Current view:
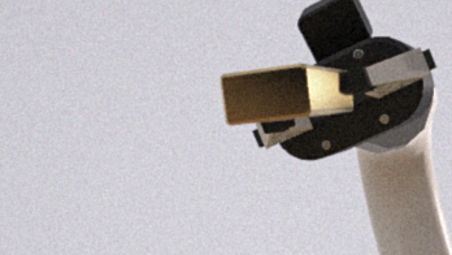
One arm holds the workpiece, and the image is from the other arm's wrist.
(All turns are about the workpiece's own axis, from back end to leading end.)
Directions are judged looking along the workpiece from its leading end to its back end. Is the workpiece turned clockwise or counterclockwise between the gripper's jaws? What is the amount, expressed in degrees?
16.9° clockwise
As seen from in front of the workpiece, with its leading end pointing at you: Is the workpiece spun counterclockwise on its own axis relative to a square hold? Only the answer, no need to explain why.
no
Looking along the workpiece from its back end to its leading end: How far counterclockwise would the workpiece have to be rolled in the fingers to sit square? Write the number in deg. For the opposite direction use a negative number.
-16.9
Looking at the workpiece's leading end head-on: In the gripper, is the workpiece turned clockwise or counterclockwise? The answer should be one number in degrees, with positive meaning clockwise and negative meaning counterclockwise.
16.9
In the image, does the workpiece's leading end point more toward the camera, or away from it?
toward
